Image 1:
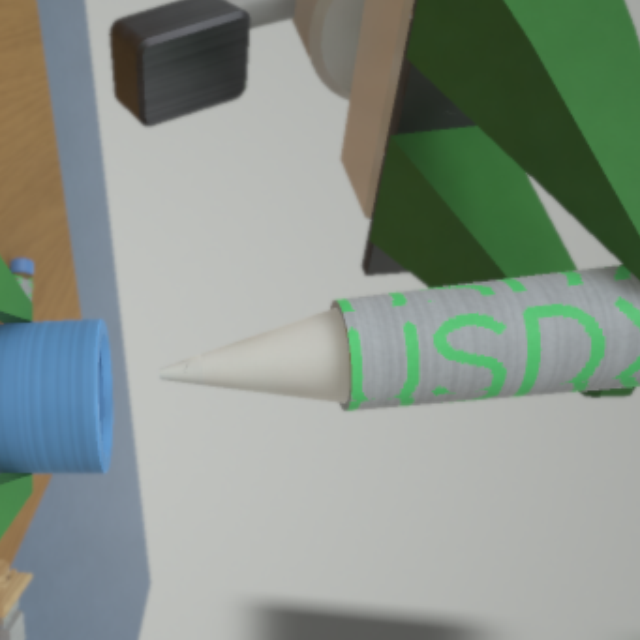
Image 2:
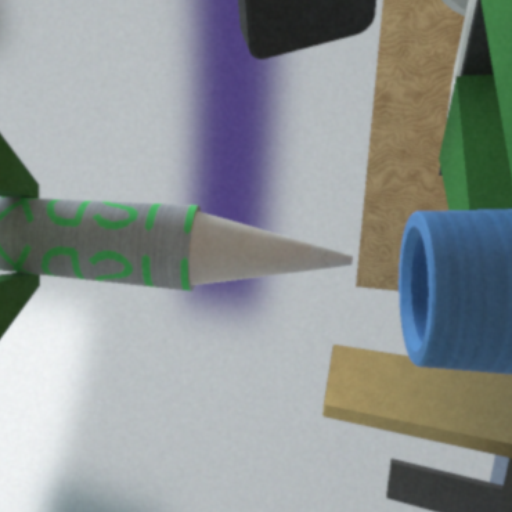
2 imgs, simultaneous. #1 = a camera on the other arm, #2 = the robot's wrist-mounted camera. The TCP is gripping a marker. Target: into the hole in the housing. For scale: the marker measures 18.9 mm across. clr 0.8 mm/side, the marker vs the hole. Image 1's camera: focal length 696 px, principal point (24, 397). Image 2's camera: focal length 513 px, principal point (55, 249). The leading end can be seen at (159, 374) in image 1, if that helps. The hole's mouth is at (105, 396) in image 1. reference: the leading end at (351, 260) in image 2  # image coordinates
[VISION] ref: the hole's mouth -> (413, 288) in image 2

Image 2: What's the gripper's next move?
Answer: Tilt the marker's rear end 4 deg toward the bottom of the picture, pivoting on its leading end. Move the marker 5.1 mm toward the bottom of the picture. Then push it straight in.
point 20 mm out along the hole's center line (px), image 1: (215, 393)
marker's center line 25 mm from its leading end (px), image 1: (307, 359)
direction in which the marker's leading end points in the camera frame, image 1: [-0.96, 0.10, 0.25]
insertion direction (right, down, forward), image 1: [-0.98, 0.02, 0.22]
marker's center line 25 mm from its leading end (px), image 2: (219, 250)
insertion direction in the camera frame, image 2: [0.91, 0.00, -0.41]
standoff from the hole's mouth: 10.2 mm
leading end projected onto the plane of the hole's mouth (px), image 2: (413, 261)
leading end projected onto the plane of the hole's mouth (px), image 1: (103, 375)
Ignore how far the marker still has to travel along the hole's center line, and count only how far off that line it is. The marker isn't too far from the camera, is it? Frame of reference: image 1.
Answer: No, it isn't.
